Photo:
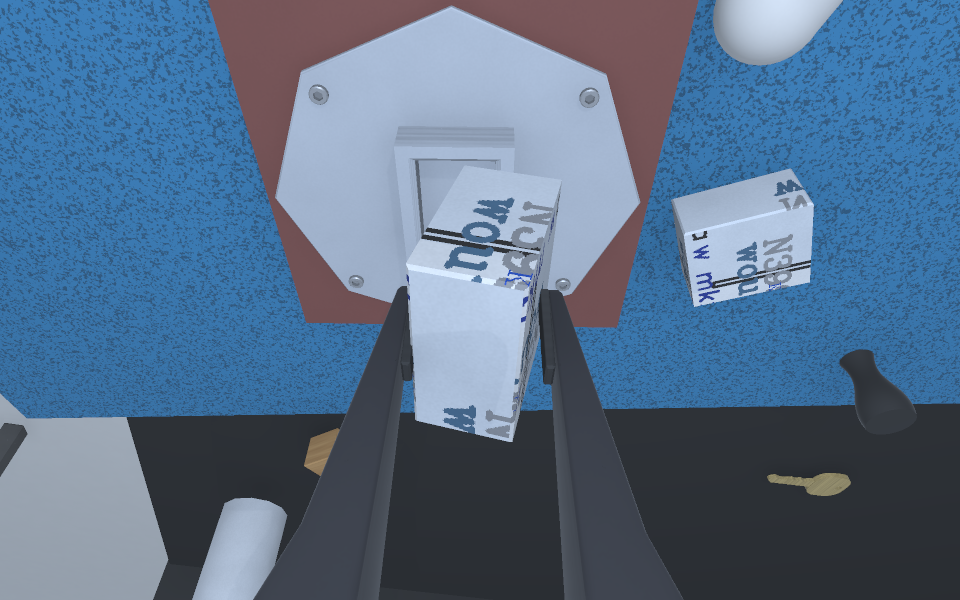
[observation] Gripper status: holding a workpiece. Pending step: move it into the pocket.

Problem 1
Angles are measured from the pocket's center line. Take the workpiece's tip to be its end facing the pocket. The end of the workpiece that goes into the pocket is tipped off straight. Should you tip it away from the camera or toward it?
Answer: toward

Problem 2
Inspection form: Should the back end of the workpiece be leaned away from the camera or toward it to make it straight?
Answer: The back end should be leaned 5° away from the camera.

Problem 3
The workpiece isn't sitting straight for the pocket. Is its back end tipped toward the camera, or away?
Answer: Toward

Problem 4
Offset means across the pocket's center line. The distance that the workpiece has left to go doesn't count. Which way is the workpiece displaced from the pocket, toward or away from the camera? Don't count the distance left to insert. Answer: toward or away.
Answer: toward

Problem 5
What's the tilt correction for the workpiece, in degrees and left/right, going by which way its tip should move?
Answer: 13° left

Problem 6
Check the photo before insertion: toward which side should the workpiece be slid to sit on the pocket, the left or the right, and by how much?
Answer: The left, 15 mm
